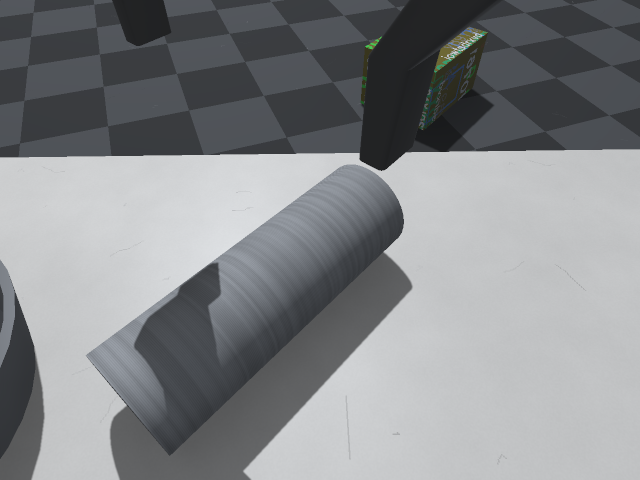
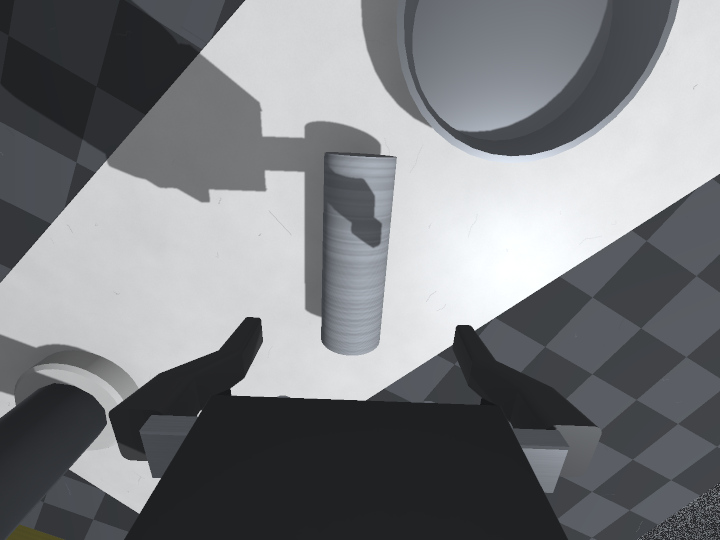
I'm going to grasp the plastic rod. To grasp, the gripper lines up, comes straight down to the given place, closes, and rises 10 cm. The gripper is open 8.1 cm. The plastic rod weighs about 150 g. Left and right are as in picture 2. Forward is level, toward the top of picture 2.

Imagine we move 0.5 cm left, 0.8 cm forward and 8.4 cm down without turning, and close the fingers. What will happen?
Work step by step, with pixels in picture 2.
Open fingertips: (291, 251) and (415, 255)
Their height above the table: 1.8 cm
Way in: clear.
The fingers overlap it by 2.4 cm from their tips.
Width at the pads: 4.1 cm
Once gripped, the pads press on it head-on.
Weight: about 150 g
Center of mass: (355, 255), 0.1 cm horizontally from the middle of where it's gripped
The pads can hold that.
Answer: It's held firmly, and lifts cleanly.

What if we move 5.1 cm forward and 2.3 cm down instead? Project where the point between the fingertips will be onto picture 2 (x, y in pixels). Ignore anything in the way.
(358, 202)

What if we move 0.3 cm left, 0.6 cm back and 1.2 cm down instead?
(352, 331)
